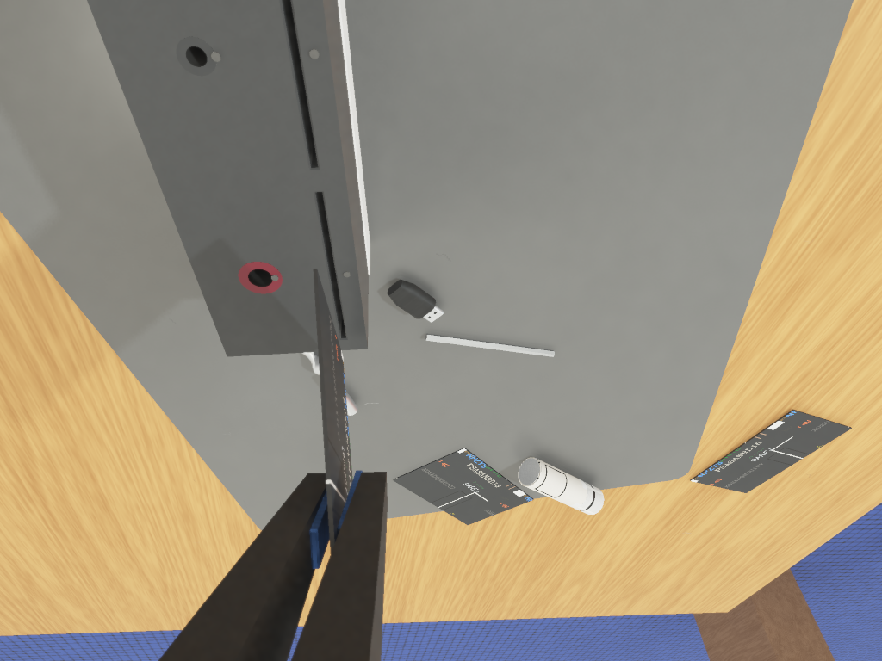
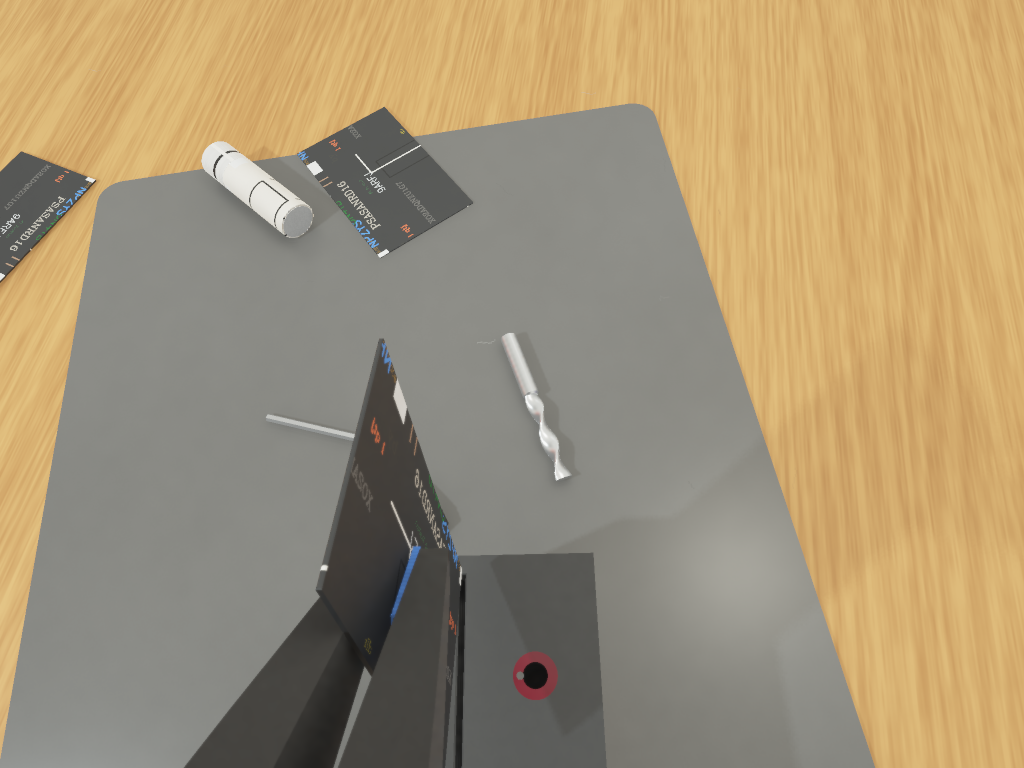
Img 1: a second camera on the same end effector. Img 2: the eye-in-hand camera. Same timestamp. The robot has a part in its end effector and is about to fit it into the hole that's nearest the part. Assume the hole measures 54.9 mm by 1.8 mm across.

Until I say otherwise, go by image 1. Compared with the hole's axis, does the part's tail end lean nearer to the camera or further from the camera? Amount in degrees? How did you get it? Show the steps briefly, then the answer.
If it were straight, the part would be seen about 45° from end-on
It's seen about 64° from end-on
Its tail end leans 64 - 45 = 19° further from the camera, so its tip points nearer to the camera
=> 19 degrees further
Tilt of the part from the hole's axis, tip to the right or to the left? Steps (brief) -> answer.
Tip at (330, 318)
50 mm back along its center line: (343, 506)
If it were straight, that would be at (318, 483)
The difference has a component of 28.6 px to the right
At about 4.49 px/mm, that's 28.6 / 4.49 = 6.4 mm
Its tail end leans asin(6.4 / 50) = 7° that way, so its tip points to the left
=> Left
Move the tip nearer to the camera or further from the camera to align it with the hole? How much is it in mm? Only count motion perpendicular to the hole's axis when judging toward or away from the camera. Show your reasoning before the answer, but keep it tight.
Tip at (330, 318), hole at (332, 274)
Gap along the axis ≈ 16.3 mm
Pushed straight in, it lands at (333, 279)
Its miss has a component of 4.6 px further from the camera
Scale that way ≈ 2.6 px/mm
Offset = 4.6 / 2.6 = 1.8 mm
=> 1.8 mm nearer
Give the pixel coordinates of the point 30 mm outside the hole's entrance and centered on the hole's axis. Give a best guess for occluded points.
(326, 351)
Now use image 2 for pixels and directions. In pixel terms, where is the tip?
(452, 664)
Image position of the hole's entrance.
(460, 676)
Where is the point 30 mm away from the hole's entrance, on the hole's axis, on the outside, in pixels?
(443, 668)
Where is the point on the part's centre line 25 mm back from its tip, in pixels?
(431, 617)
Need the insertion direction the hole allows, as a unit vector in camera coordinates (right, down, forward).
[0.06, 0.45, 0.89]
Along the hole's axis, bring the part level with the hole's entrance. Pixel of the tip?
(460, 669)
